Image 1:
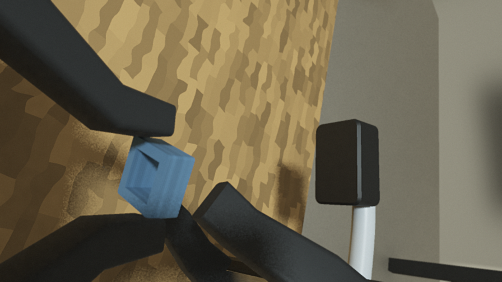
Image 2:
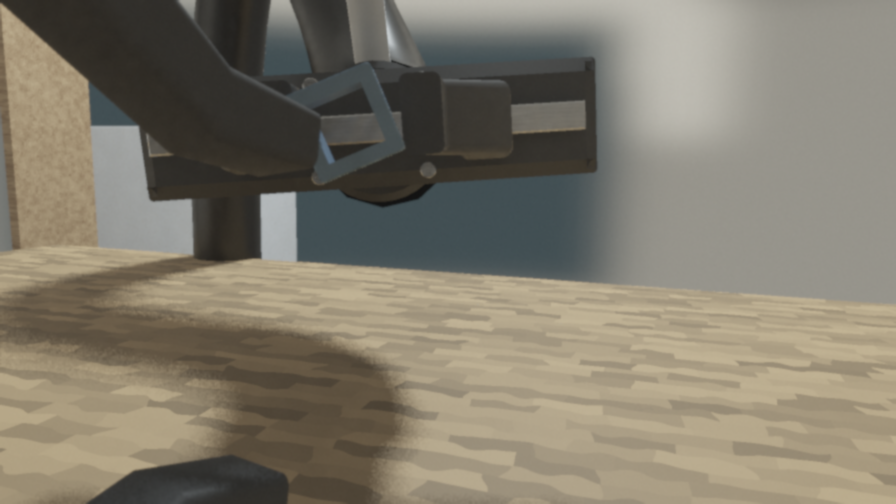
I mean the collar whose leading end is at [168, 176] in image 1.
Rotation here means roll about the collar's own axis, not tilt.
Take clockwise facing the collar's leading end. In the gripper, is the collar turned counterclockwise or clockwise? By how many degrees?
counterclockwise, 19°
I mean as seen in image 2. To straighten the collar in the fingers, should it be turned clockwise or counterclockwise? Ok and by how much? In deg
clockwise, 19°
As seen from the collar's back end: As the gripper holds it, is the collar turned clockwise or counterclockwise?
clockwise
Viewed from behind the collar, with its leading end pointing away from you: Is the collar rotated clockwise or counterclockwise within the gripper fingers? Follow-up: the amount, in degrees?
clockwise, 19°
